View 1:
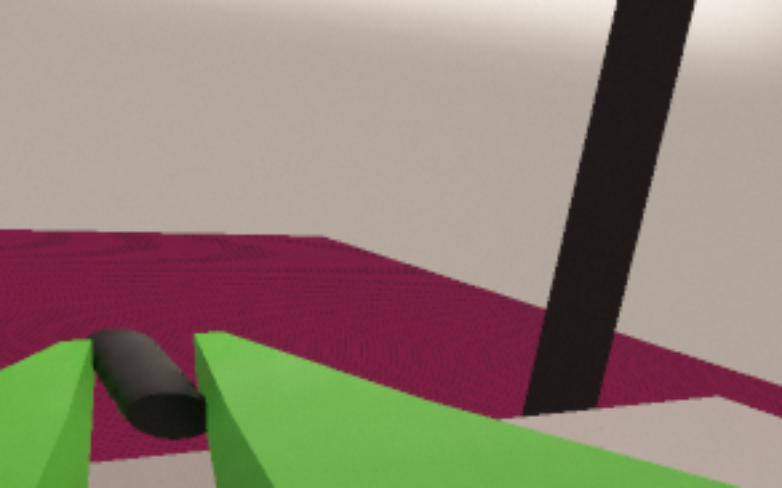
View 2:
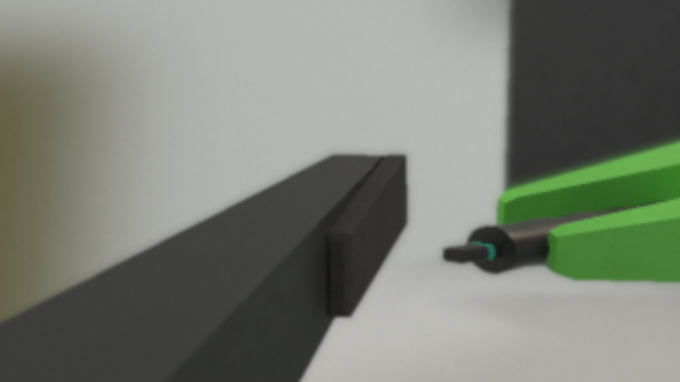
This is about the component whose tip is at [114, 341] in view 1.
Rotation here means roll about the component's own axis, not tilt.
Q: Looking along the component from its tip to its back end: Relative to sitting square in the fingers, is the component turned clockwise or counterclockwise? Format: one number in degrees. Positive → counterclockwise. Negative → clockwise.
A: 11
